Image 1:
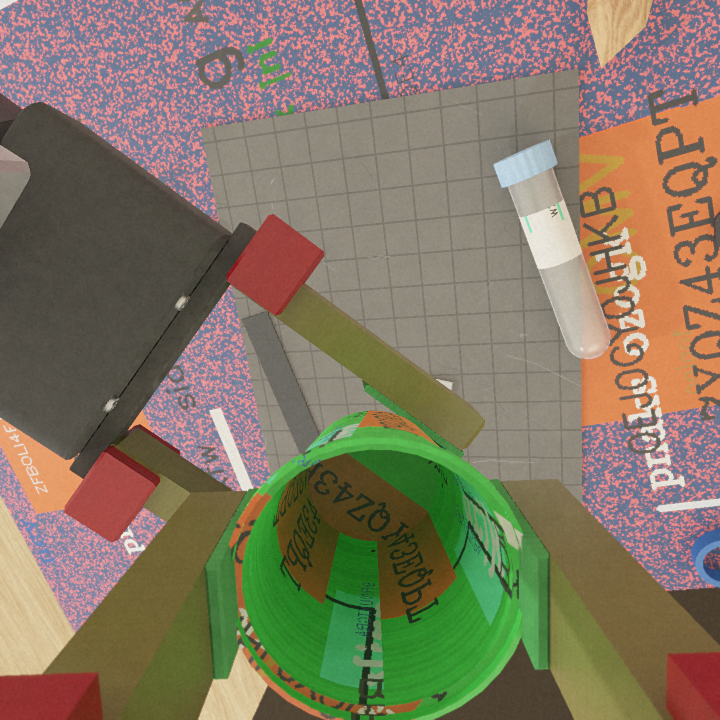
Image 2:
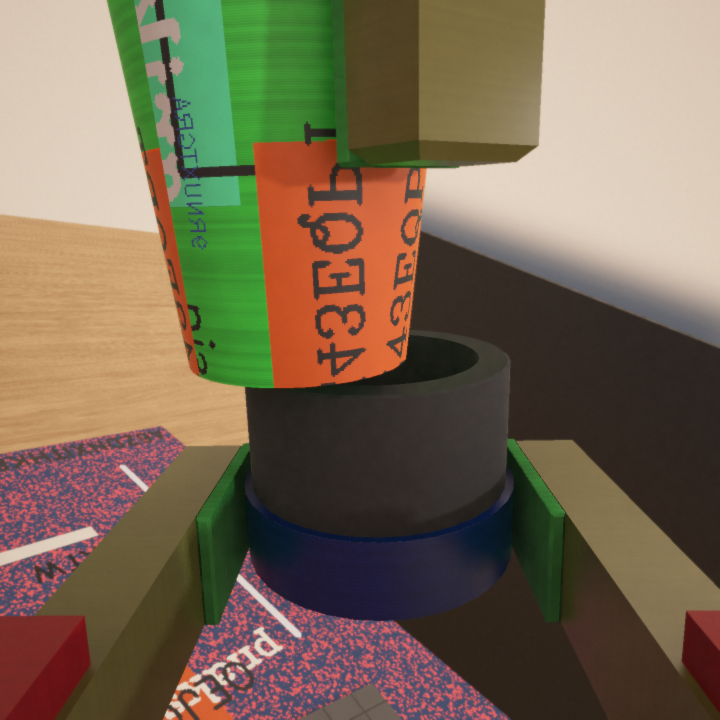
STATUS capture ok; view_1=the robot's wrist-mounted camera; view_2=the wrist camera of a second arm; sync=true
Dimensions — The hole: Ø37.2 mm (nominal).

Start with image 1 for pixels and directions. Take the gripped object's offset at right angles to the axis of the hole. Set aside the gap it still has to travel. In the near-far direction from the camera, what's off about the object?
It's too near the camera.

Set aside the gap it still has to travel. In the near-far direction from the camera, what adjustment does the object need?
Move it farther from the camera.

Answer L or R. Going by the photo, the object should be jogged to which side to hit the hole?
R
